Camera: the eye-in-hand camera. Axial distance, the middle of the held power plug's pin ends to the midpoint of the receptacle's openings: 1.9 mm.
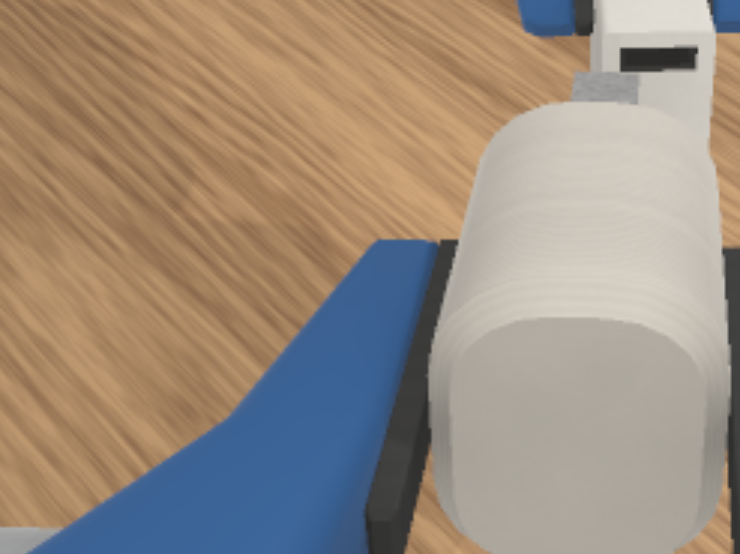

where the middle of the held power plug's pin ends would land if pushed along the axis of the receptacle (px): (604, 121)
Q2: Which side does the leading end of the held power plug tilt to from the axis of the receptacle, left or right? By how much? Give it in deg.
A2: right, 5.4 degrees
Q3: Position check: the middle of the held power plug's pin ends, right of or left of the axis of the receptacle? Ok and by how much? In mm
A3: left, 5 mm
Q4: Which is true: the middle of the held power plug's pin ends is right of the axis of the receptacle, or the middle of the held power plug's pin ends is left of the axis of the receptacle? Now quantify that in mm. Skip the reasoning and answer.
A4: left, 5 mm
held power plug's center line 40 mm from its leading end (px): (579, 431)
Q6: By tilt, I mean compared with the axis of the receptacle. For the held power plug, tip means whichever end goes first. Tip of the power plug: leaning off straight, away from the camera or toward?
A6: Away
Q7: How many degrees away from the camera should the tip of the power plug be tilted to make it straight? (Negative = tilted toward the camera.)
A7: -6.2°
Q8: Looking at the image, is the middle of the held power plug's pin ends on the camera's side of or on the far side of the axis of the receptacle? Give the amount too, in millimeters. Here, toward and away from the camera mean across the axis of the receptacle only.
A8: 0 mm
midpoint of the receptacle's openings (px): (656, 111)
